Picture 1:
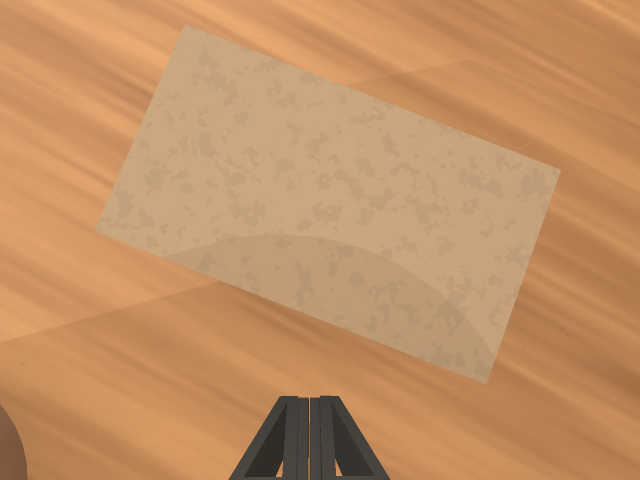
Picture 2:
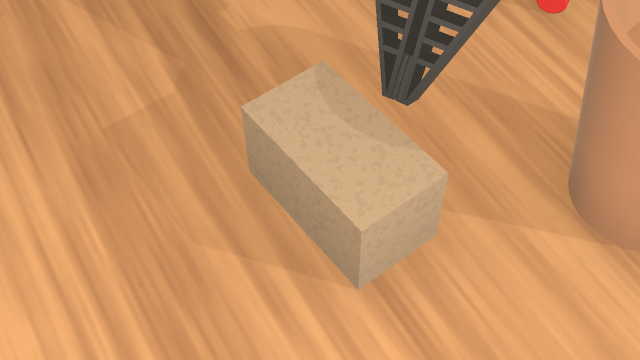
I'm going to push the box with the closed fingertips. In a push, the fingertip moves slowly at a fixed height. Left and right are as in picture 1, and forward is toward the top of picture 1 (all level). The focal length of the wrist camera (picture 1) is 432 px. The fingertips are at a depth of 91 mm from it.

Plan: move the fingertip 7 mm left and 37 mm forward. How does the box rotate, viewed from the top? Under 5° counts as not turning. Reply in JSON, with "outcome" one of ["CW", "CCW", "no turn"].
{"outcome": "CW"}

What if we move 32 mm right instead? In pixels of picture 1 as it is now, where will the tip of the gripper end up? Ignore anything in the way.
(458, 417)

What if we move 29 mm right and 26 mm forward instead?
(442, 296)
